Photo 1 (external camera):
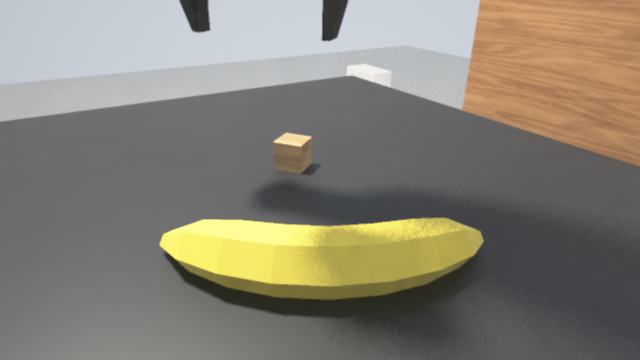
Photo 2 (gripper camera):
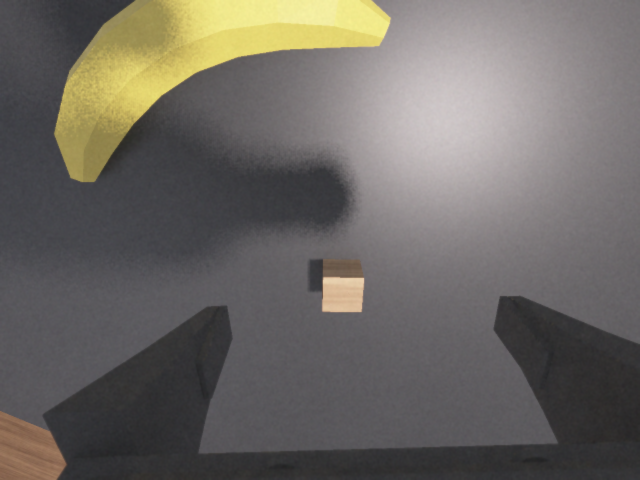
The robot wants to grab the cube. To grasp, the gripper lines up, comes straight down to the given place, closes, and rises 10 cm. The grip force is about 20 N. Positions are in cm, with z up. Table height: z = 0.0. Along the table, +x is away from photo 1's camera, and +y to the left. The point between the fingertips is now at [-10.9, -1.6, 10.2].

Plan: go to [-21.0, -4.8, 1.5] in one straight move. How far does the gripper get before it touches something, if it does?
About 11.6 cm
